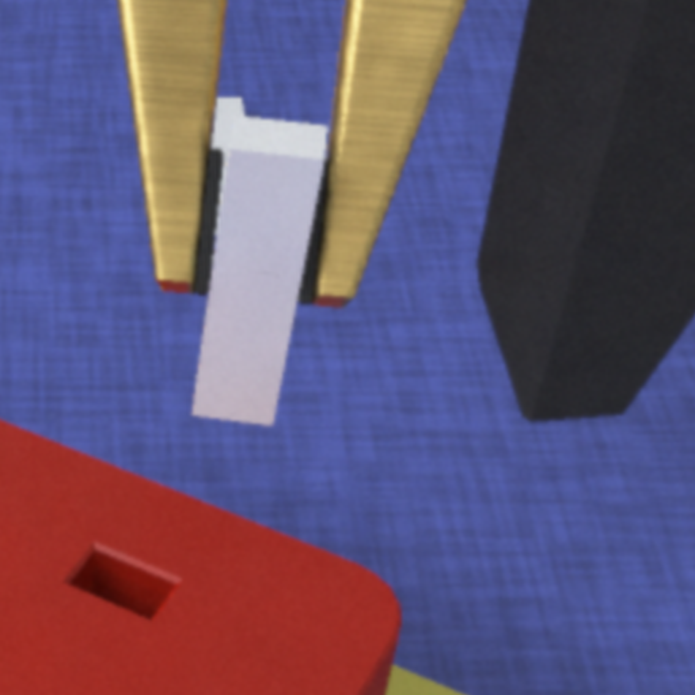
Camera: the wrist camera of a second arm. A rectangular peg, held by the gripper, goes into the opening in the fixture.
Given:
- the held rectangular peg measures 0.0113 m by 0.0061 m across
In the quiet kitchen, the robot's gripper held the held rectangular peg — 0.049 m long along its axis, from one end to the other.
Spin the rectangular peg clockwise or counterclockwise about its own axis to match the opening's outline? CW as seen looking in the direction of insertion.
Clockwise

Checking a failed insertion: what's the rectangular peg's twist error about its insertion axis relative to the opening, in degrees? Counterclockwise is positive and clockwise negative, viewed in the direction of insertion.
22°

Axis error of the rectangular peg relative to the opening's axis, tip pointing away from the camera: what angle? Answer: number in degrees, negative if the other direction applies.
6

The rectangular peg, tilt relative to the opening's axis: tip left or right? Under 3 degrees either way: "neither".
neither

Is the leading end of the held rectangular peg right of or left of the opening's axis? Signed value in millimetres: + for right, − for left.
13.2

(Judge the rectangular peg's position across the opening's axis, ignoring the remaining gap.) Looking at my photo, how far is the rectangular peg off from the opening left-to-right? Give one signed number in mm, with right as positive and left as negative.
+13.2 mm

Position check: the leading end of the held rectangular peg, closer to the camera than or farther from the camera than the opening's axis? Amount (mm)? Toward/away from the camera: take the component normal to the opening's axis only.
Farther, 24.3 mm

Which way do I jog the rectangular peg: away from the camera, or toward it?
toward
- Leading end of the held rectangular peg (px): (234, 404)
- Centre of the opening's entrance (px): (122, 580)
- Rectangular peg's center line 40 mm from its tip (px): (269, 191)
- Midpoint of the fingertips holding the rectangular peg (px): (252, 298)
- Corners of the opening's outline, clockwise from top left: (95, 545), (177, 580), (151, 617), (68, 580)
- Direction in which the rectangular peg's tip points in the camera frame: [0.00, 0.63, 0.78]
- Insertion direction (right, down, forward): [0.02, 0.71, 0.71]
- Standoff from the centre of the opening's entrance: 12.3 mm
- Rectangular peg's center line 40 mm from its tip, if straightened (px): (260, 169)
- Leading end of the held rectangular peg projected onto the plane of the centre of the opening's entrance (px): (227, 466)
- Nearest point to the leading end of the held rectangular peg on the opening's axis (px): (126, 518)
